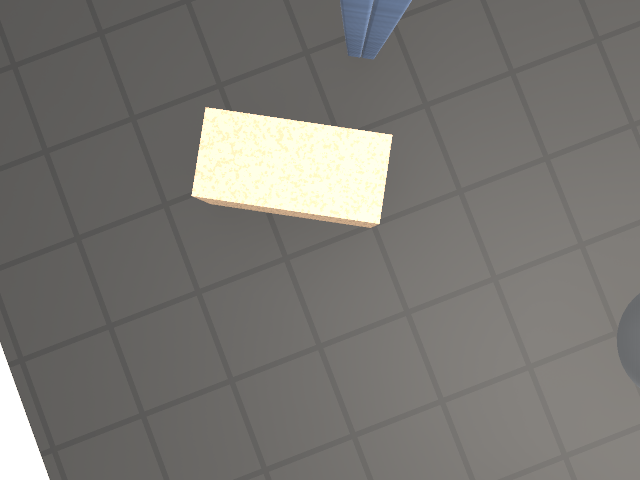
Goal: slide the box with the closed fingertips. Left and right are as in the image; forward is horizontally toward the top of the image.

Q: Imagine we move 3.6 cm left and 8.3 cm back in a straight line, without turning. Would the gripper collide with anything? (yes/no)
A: yes
